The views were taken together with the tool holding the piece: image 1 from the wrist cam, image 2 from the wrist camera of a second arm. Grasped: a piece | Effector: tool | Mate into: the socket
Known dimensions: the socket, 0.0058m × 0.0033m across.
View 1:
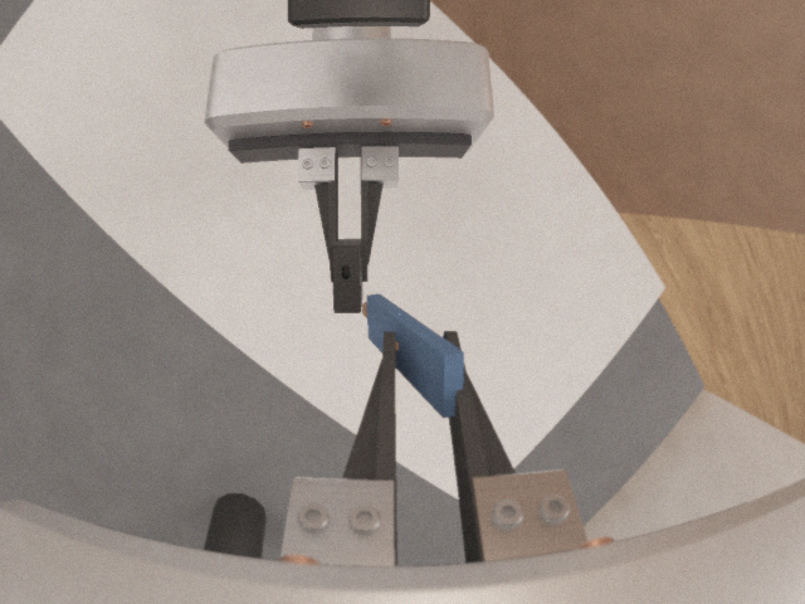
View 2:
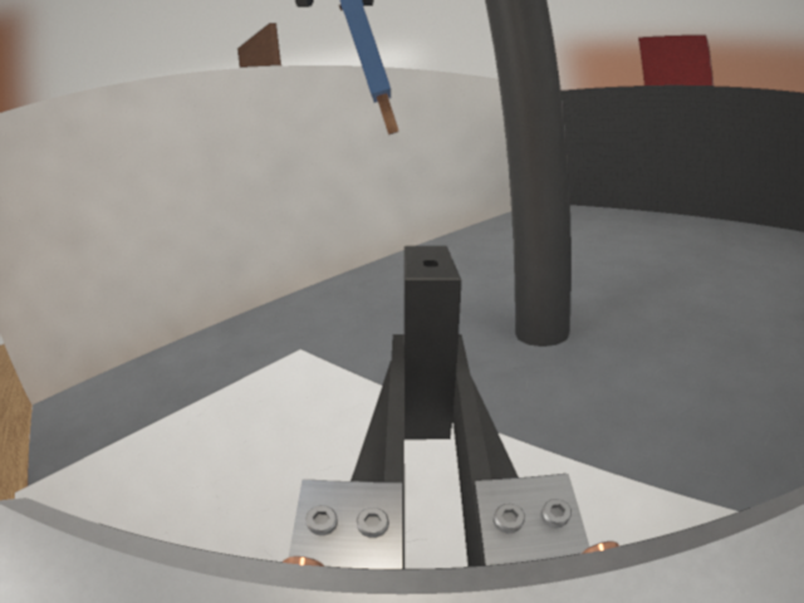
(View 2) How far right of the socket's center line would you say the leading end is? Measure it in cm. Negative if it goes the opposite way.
-0.8
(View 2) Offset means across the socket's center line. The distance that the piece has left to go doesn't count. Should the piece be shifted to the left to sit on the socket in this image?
No
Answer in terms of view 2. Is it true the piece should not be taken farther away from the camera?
Yes
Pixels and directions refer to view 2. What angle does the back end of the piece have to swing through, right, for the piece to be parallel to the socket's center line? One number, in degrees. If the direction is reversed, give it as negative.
17
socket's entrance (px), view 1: x=345, y=272
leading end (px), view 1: x=365, y=309
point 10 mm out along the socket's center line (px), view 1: x=344, y=276
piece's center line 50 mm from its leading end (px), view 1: x=428, y=364
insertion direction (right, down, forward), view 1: [-0.08, -0.22, 0.97]
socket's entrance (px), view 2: x=430, y=263
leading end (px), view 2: x=393, y=133
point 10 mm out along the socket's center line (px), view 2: x=431, y=218
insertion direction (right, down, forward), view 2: [0.00, 0.93, 0.37]
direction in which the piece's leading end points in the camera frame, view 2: [0.29, 0.90, 0.32]
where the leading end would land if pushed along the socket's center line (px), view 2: x=394, y=253
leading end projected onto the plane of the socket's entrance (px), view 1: x=366, y=292
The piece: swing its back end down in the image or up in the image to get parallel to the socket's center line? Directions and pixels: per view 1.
up
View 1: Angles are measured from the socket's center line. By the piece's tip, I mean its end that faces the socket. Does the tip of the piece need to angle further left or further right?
Further right
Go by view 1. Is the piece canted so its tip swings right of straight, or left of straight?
Left
